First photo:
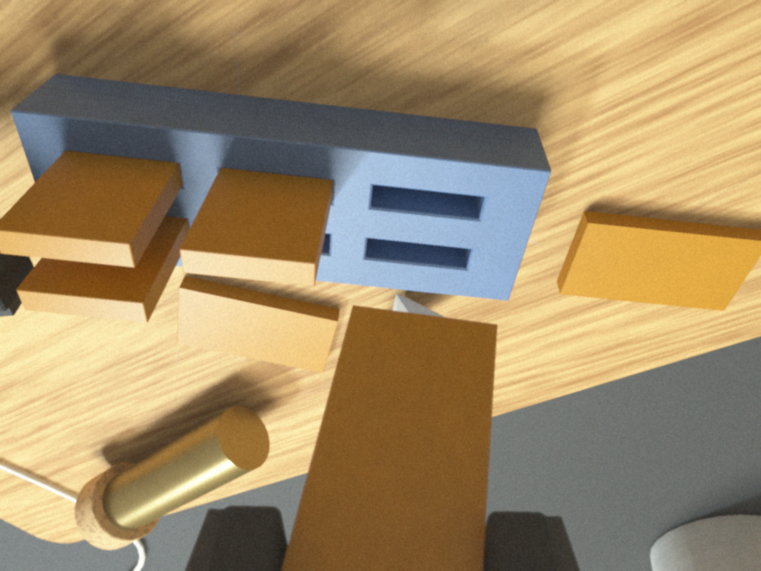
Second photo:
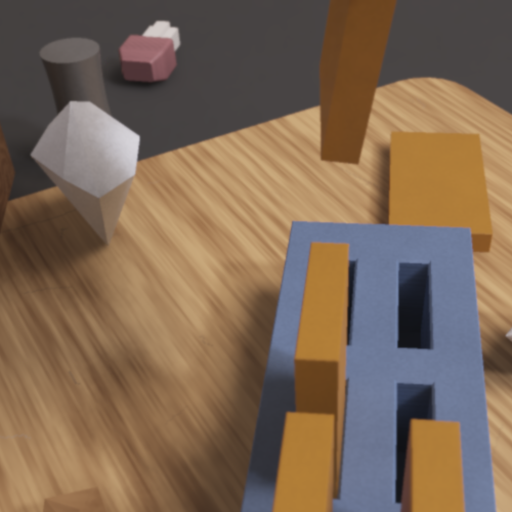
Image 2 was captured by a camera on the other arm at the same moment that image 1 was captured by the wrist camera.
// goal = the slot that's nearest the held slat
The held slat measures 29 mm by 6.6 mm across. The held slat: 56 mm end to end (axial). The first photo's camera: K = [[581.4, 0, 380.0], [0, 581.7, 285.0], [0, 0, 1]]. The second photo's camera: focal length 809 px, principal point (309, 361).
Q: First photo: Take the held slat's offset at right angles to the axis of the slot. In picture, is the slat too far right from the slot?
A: No
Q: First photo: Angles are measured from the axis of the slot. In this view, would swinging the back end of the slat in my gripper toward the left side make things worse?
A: Yes
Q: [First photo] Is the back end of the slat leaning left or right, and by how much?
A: Left, 8°
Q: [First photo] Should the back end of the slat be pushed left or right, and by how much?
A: Right, 8°
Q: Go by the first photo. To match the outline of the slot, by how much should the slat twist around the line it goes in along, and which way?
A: Clockwise, 5°.
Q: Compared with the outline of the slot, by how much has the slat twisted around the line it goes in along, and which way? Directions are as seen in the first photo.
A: Anticlockwise, 5°.
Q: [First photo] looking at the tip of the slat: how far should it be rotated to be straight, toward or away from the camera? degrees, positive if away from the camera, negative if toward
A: +8°
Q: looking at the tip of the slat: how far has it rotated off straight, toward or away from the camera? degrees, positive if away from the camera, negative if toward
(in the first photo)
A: -8°
